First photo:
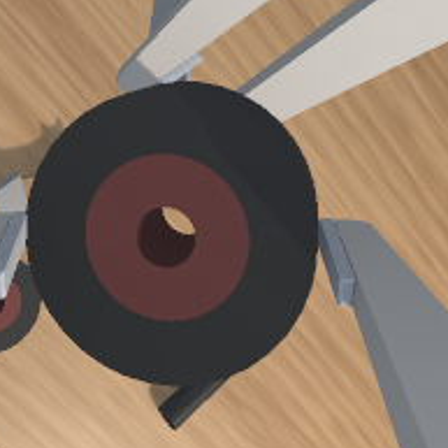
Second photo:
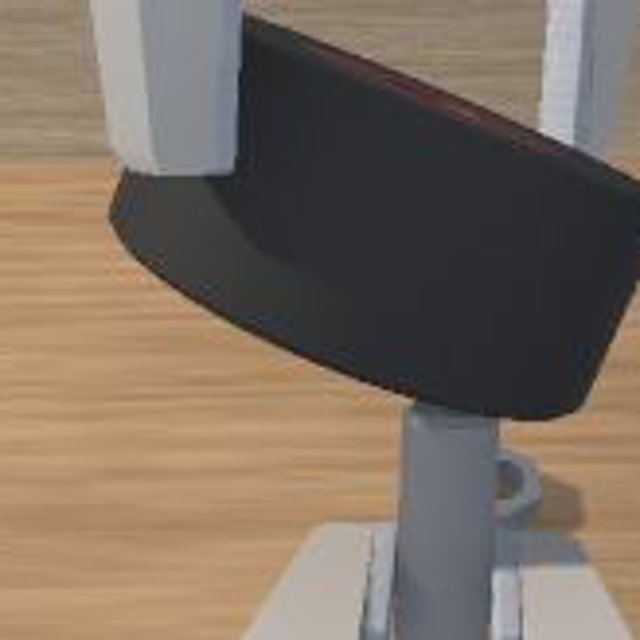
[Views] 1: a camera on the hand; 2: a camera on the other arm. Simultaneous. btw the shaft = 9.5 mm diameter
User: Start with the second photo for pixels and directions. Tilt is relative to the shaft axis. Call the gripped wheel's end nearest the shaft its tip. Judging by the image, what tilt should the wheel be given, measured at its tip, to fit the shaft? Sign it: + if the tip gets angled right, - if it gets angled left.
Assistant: 20°
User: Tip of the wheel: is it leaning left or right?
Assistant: Left.
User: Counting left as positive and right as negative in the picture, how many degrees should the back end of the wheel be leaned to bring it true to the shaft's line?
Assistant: 20°
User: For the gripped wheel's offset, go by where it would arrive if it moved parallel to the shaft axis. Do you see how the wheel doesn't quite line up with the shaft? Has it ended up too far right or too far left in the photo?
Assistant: It's ended up too far left.
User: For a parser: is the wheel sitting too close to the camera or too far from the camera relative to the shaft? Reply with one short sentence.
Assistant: It is too far from the camera.
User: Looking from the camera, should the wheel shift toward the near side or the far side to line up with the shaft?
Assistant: Near side
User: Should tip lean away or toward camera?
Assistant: toward
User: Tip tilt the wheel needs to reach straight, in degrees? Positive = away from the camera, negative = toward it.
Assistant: -3°
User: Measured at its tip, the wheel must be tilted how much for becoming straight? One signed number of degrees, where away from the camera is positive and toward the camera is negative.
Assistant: -3°
